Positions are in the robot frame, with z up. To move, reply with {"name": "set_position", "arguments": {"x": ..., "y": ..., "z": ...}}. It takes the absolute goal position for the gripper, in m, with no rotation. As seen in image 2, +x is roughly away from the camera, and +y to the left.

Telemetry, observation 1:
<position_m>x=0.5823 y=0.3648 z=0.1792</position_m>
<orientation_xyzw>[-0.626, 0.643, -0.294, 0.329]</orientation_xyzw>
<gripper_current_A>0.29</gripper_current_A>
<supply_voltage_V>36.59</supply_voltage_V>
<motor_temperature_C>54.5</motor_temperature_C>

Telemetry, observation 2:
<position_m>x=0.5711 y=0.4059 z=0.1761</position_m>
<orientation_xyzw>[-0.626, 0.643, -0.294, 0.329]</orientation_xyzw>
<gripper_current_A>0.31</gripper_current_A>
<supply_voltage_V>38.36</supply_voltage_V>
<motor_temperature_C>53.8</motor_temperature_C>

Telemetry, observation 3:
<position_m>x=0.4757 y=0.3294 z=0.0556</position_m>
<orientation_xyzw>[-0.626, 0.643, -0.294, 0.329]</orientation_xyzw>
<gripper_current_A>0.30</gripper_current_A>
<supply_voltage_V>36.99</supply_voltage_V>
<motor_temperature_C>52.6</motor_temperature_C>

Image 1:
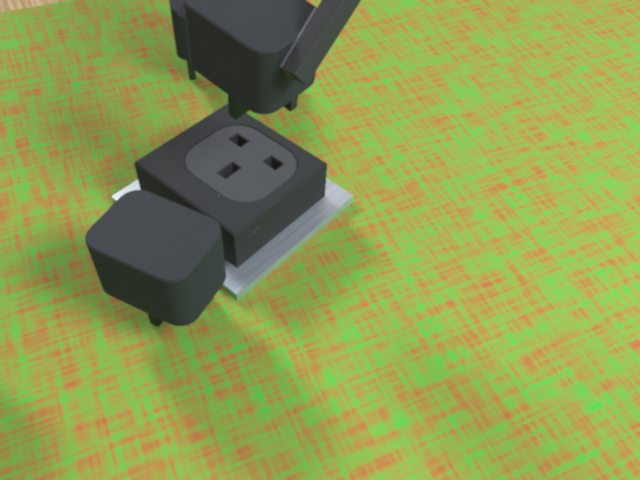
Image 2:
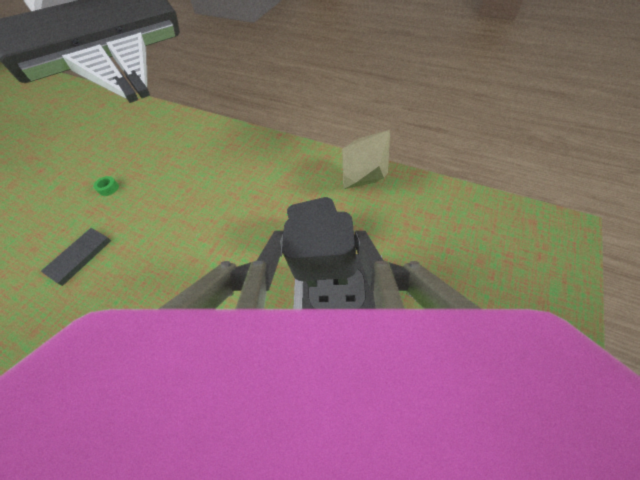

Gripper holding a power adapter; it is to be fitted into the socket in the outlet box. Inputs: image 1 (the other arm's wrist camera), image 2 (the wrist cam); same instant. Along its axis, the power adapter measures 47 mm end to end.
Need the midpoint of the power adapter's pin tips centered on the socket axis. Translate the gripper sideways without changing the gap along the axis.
{"name": "set_position", "arguments": {"x": 0.4785, "y": 0.3233, "z": 0.0556}}
